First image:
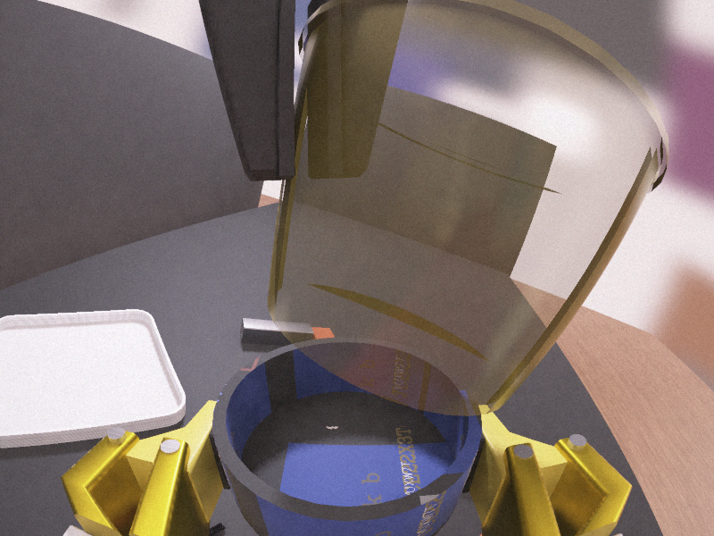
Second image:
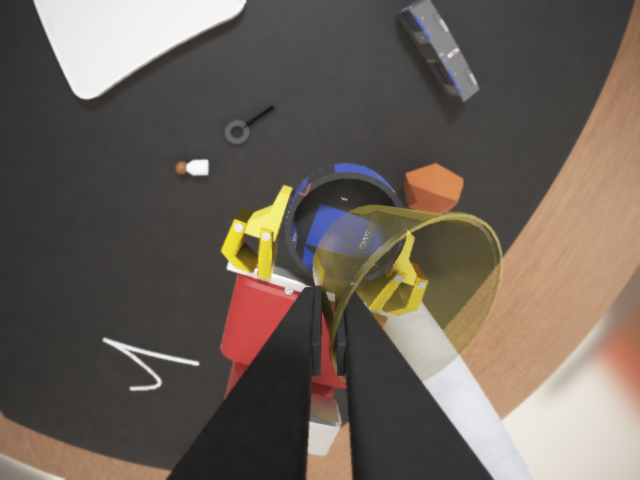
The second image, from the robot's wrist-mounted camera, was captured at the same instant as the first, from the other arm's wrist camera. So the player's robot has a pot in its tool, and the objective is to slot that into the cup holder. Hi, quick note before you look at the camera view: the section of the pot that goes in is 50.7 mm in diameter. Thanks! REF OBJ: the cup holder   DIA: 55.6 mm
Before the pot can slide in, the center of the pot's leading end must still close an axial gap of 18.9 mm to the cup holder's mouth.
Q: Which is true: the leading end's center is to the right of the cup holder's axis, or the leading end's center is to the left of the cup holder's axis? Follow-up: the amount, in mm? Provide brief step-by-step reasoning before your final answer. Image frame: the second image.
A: Leading end at (365, 259), cup holder at (346, 233)
Gap along the axis ≈ 18.9 mm
Pushed straight in, it lands at (361, 241)
Its miss has a component of 12.9 px to the right
Scale that way ≈ 2.0 px/mm
Offset = 12.9 / 2.0 = 6.4 mm
Answer: right, 6.4 mm
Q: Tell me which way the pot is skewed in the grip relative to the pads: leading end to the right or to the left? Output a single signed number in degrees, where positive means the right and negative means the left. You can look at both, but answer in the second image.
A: -22
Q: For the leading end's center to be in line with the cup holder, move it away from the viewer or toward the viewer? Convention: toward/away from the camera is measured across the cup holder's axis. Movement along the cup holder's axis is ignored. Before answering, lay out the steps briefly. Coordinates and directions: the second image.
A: The second image: leading end at (365, 259), cup holder at (346, 233)
The first image: leading end at (392, 338), cup holder at (347, 404)
Let g be the gap along the axis, d the offset away from the second image's camera, and s the offset to the right in the second image
s ≈ 6.4 mm
In the second image it looks 12.9 mm out along the axis: 0.41 g + 0.91 d - 0.05 s = 12.9
In the first image it looks 13.0 mm out along the axis: 0.75 g - 0.56 d + 0.35 s = 13.0
Solving: g = 18.9 mm, d = 6.0 mm
Answer: toward
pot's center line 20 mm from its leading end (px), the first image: (431, 244)
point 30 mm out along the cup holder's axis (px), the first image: (349, 282)
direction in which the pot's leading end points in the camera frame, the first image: [-0.35, 0.92, 0.15]
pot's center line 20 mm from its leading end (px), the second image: (389, 280)
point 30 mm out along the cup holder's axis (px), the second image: (351, 262)
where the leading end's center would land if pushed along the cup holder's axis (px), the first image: (385, 409)
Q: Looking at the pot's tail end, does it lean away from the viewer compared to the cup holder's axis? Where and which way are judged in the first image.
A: yes
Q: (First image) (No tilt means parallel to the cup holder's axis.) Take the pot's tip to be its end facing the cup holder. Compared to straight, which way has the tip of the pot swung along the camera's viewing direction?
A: Toward the camera
